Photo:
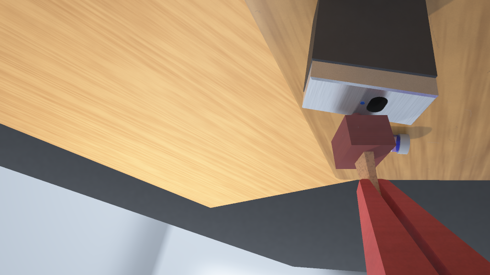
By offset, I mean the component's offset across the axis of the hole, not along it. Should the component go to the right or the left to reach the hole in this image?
The right

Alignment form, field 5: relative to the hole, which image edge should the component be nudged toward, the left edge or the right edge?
Right edge

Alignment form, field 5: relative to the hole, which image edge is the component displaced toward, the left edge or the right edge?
Left edge

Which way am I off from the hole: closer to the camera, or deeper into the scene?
Deeper into the scene.

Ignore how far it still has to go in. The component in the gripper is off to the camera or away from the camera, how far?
Away from the camera, 9.2 mm.

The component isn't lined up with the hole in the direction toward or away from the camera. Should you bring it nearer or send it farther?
Nearer

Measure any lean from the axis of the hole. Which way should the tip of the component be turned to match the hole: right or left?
Right
